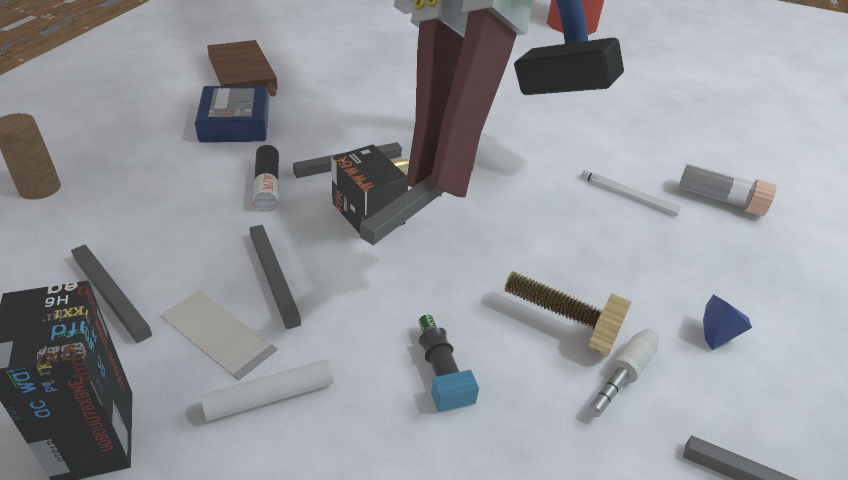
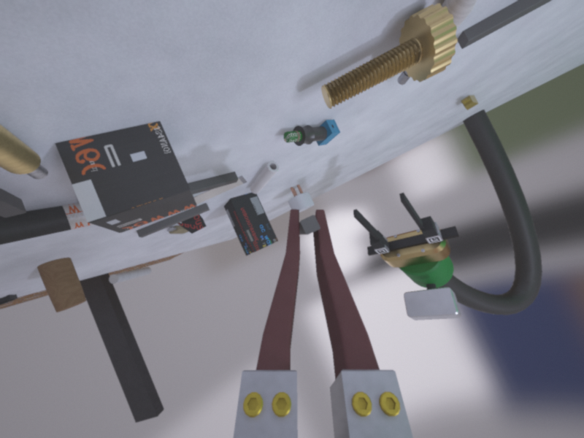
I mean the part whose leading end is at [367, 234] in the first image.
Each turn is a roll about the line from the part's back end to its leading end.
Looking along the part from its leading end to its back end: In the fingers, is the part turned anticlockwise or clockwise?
Clockwise
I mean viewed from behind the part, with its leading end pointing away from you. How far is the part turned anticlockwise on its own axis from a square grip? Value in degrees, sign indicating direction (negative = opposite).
26
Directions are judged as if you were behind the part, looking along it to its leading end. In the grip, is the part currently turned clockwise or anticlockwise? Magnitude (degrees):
Anticlockwise, 26°
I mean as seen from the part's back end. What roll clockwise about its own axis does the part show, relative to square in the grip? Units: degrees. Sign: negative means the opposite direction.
-26
